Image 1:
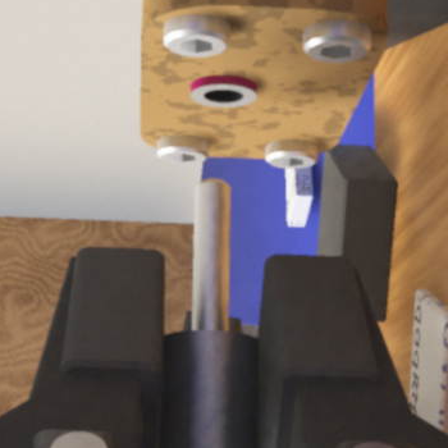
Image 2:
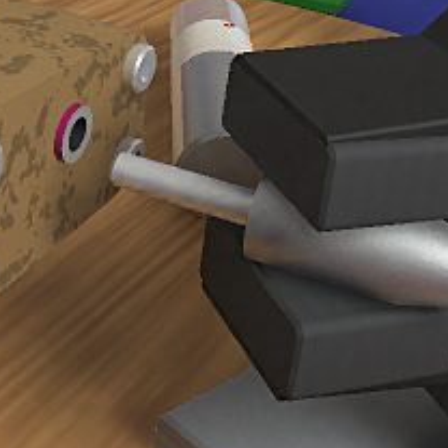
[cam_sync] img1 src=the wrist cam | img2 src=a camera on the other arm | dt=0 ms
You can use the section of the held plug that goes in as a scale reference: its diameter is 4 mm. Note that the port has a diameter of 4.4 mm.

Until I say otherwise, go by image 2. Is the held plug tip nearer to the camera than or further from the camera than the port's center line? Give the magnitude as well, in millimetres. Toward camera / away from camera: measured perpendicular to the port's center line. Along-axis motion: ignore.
Nearer, 5.6 mm

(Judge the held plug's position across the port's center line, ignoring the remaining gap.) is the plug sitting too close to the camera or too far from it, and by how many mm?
too close to the camera, 5.6 mm
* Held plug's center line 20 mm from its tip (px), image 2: (277, 216)
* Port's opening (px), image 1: (223, 95)
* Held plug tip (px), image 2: (114, 167)

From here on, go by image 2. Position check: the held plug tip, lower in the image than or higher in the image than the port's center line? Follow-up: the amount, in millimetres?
Lower, 2.3 mm

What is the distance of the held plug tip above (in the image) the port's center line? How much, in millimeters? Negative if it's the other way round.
-2.3
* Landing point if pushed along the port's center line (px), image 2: (52, 147)
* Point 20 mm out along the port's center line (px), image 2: (226, 181)
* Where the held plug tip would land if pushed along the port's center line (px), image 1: (214, 113)
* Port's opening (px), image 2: (77, 134)

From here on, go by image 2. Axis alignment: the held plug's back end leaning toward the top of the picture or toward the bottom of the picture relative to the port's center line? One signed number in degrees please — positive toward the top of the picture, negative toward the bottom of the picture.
1

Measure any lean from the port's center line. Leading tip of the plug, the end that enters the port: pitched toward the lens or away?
Toward the lens
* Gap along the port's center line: 8.3 mm
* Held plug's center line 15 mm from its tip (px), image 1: (210, 312)
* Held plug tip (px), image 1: (213, 182)
